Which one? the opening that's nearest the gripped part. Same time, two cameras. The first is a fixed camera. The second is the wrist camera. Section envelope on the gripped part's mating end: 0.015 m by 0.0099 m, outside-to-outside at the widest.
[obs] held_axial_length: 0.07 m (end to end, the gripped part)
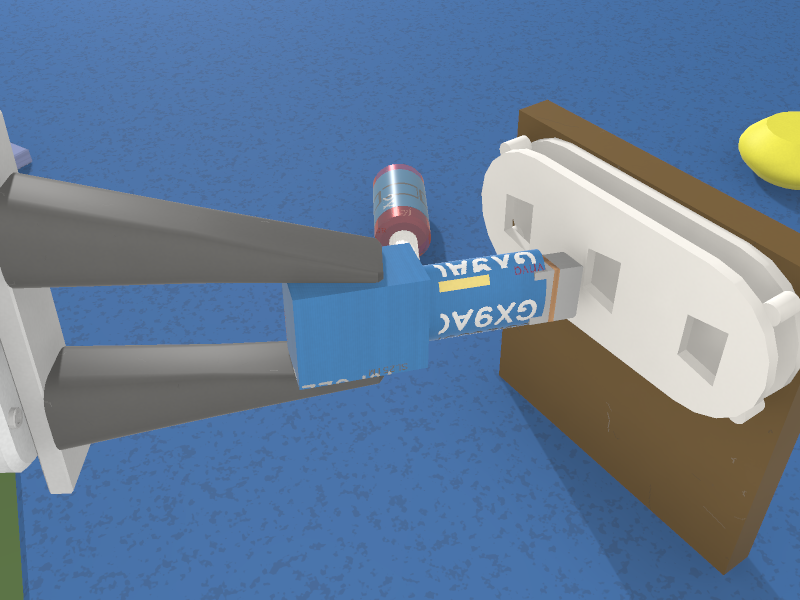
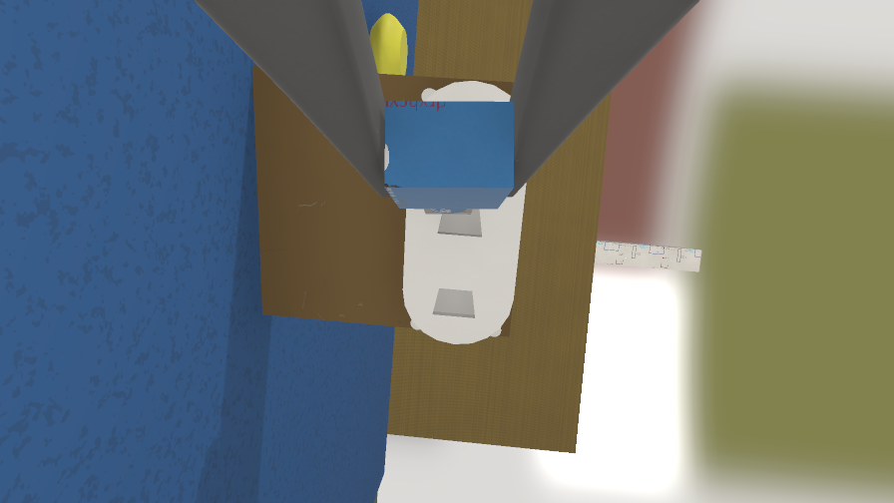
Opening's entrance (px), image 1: x=600, y=278
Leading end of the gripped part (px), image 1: x=571, y=281
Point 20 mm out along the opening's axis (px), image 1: x=537, y=310
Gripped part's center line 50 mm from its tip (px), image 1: x=374, y=312
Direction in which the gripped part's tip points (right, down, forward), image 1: [0.96, -0.15, 0.23]
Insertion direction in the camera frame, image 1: [0.82, -0.37, 0.43]
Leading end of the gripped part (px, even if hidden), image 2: x=448, y=199
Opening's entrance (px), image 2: x=460, y=220
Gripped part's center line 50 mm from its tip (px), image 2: x=448, y=166
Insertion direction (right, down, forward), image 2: [0.07, -0.27, 0.96]
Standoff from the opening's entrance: 2 mm
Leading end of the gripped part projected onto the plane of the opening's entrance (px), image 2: x=448, y=198
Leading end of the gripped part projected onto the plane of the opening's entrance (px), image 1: x=577, y=278
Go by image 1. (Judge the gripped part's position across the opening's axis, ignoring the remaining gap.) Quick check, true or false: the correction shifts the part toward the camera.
True
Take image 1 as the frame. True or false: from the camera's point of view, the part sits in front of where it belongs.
False
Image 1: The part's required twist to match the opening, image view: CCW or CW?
CW
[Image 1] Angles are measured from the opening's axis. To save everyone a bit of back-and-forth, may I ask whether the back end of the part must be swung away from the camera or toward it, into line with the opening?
Toward
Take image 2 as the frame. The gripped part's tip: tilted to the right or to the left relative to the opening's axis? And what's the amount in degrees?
Left, 4 deg
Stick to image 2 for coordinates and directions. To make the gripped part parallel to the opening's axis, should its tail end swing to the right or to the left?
Left
